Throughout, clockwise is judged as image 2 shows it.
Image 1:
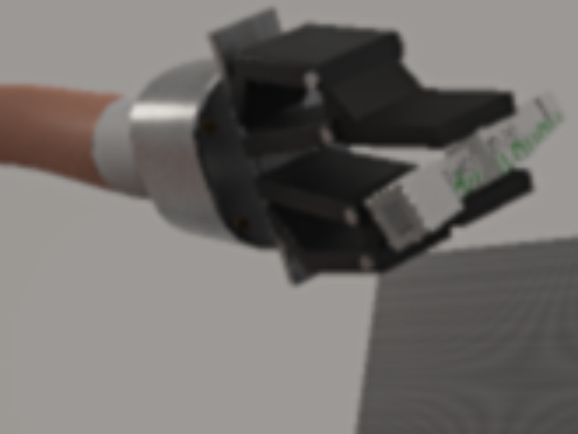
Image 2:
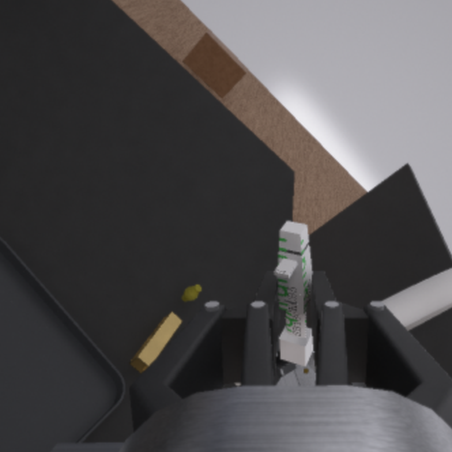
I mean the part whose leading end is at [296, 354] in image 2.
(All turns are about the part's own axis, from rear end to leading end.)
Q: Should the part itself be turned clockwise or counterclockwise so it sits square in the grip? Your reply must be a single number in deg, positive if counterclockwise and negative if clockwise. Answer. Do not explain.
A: 21.6
